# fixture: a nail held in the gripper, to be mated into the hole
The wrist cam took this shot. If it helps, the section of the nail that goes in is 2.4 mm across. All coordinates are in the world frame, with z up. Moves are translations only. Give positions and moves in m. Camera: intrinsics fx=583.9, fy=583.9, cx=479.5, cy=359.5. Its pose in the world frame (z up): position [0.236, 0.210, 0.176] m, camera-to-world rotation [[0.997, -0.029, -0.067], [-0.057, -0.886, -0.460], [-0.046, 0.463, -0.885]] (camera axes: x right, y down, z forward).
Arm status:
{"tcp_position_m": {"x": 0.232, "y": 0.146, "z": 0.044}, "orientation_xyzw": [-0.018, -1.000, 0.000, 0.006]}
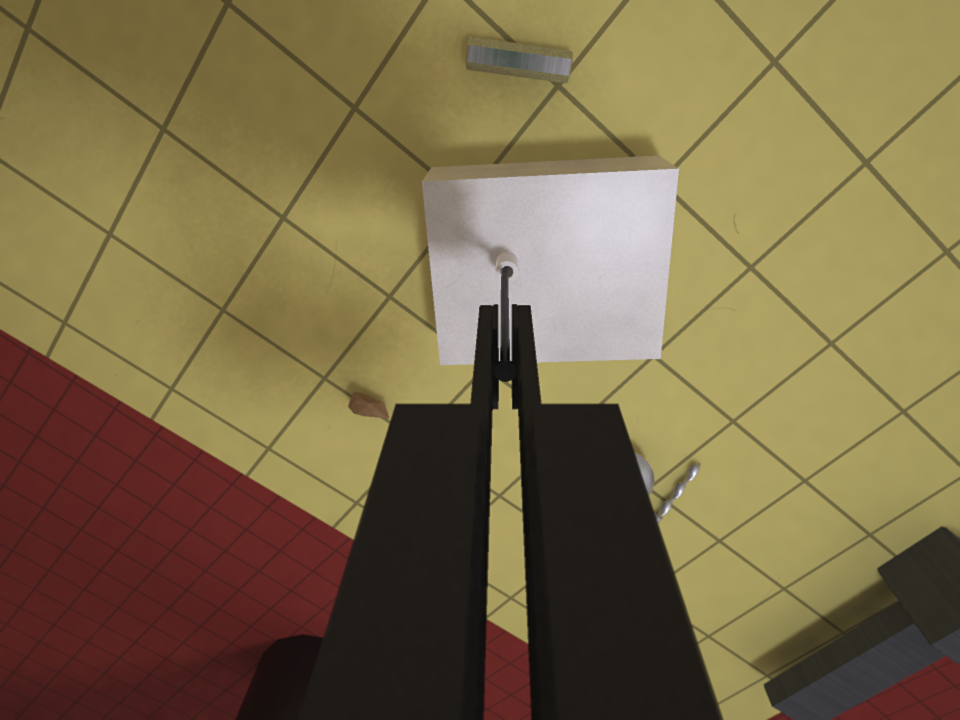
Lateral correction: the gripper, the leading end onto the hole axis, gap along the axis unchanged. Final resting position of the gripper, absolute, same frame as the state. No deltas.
{"x": 0.233, "y": 0.146, "z": 0.044}

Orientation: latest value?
[-0.018, -1.000, 0.000, 0.006]

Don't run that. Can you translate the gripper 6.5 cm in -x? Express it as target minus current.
{"x": -0.065, "y": 0.000, "z": 0.000}
